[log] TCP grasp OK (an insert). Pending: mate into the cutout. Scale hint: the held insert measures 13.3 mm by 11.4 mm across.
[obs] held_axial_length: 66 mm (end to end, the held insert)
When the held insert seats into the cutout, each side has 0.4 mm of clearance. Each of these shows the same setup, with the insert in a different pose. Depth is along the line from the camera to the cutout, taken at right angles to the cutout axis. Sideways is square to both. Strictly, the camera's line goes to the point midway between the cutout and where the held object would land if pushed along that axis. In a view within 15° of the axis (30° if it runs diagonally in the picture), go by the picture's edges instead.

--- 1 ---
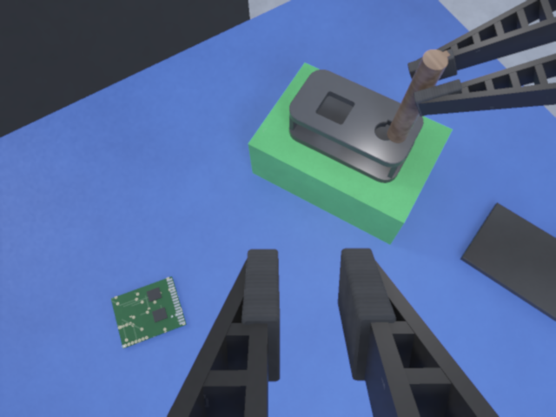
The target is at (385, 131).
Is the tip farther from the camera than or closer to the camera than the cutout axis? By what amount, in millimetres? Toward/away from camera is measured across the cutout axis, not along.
Closer, 1.3 mm
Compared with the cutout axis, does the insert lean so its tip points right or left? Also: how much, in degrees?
Left, 3.0°
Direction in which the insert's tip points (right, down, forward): [-0.03, 0.37, 0.93]

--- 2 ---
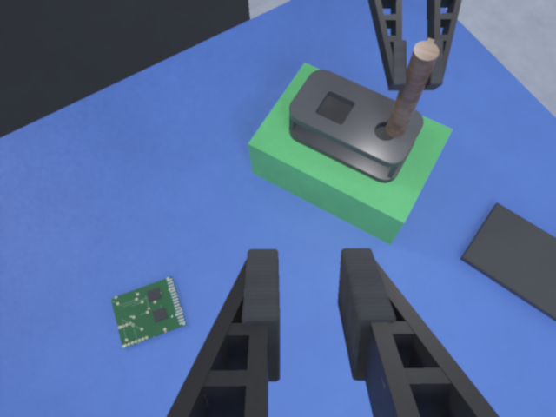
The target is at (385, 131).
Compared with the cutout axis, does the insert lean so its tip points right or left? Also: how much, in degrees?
0.0°
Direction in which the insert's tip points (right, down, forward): [0.02, 0.39, 0.92]

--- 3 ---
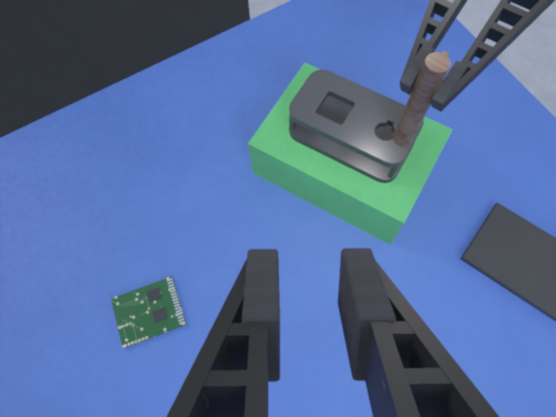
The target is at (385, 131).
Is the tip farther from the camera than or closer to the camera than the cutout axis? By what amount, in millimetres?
Closer, 1.6 mm
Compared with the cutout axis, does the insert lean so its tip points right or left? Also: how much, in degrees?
Left, 1.0°
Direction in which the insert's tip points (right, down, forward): [0.00, 0.38, 0.93]

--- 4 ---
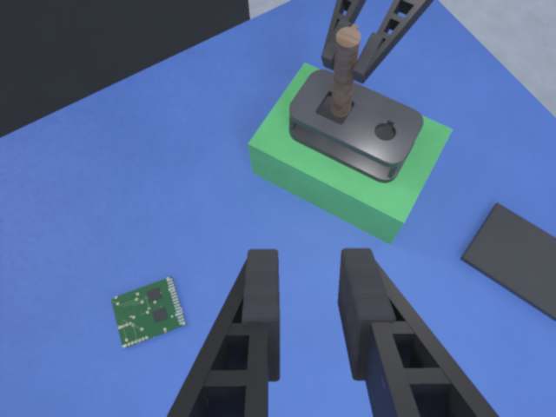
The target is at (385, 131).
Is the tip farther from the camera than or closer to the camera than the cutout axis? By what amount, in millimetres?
Farther, 6.6 mm
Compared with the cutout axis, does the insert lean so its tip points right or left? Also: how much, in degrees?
Right, 1.5°
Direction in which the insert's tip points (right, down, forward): [0.07, 0.30, 0.95]

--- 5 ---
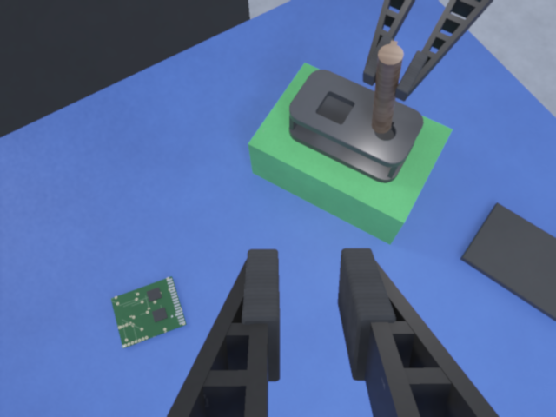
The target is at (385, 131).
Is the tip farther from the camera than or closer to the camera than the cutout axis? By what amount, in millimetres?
Farther, 2.7 mm
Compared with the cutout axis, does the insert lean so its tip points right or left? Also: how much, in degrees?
Right, 5.2°
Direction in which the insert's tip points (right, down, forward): [0.14, 0.32, 0.94]
